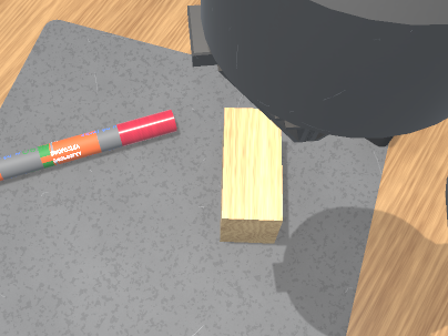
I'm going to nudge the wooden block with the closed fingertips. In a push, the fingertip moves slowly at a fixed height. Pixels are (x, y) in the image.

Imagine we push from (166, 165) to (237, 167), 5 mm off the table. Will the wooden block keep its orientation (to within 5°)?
No.
